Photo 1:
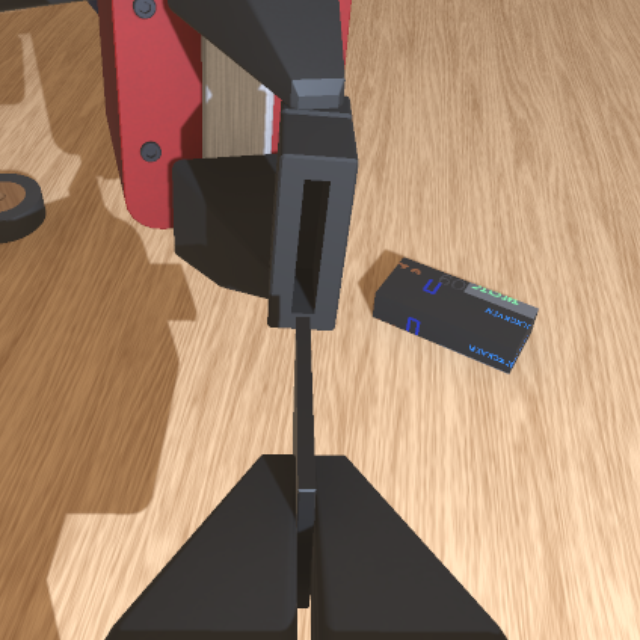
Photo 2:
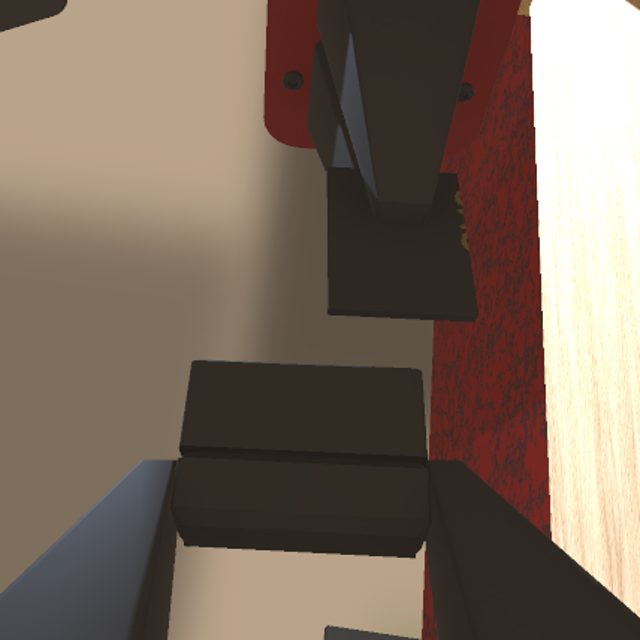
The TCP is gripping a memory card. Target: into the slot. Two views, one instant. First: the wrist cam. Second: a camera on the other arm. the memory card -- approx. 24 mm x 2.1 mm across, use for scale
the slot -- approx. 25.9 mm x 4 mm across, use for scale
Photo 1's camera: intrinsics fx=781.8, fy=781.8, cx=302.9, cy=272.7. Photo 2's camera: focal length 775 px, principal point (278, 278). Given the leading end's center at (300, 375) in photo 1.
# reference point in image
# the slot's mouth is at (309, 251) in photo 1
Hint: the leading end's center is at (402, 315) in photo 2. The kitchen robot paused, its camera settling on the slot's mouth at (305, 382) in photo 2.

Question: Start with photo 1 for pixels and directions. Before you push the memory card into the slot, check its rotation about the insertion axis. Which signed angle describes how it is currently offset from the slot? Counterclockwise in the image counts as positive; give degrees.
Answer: +3°
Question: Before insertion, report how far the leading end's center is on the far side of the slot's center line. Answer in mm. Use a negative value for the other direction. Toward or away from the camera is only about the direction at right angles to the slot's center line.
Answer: 14.9
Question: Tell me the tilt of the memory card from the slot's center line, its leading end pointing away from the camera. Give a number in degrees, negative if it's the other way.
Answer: 1
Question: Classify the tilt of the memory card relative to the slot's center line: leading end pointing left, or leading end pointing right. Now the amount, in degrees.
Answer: 0 deg
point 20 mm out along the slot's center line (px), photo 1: (312, 334)
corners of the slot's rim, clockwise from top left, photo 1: (304, 179), (330, 181), (314, 314), (291, 312)
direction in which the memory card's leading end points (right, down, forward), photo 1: [-0.01, -0.58, 0.81]
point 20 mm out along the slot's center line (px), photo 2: (310, 277)
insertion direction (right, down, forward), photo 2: [-0.06, 0.79, -0.61]
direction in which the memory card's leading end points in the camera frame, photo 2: [-0.03, 0.79, -0.61]
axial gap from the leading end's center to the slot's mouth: 12.8 mm
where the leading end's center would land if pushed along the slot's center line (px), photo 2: (406, 386)
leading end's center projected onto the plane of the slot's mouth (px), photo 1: (300, 322)
